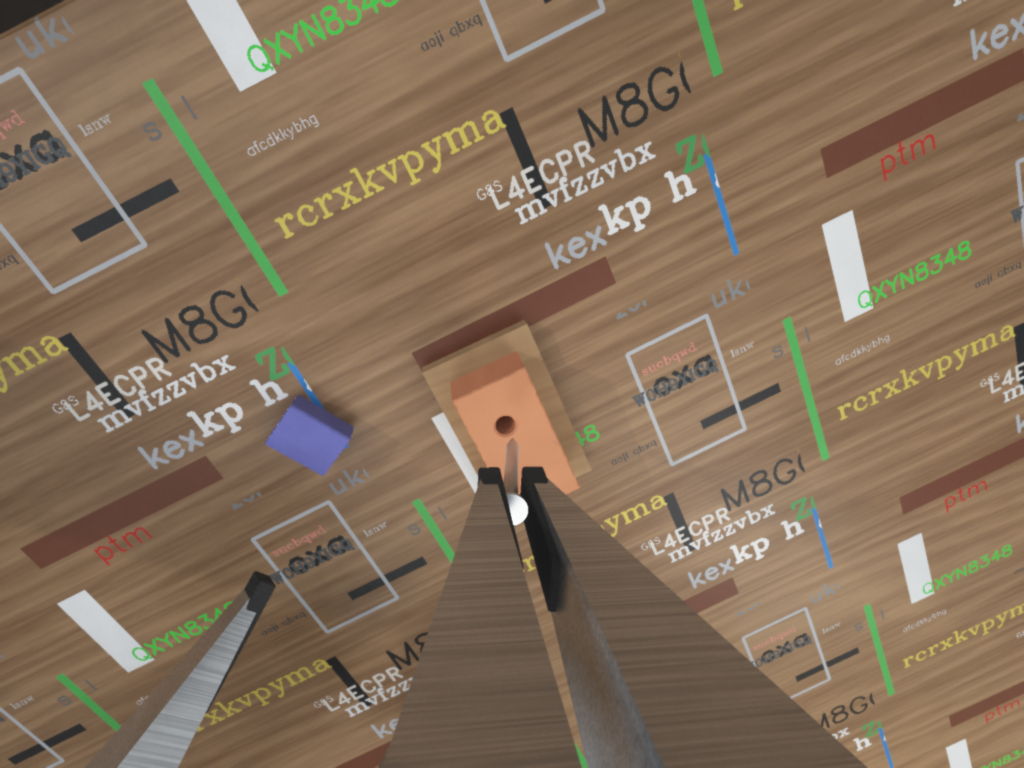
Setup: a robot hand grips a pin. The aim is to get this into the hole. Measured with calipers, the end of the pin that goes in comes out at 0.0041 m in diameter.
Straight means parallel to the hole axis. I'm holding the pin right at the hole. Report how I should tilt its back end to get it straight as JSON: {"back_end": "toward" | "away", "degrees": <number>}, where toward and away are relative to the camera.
{"back_end": "away", "degrees": 3.1}

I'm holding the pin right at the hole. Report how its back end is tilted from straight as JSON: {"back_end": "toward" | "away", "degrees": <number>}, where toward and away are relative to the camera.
{"back_end": "toward", "degrees": 3.1}

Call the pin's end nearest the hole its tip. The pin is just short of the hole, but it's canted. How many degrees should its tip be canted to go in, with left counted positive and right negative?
+8.5°

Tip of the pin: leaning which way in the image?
Right

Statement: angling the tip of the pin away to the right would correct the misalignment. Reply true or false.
false

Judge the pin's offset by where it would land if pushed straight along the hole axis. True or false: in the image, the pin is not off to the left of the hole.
True

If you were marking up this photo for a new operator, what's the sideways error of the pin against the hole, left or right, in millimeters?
Right, 1 mm

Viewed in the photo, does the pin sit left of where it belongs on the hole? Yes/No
No
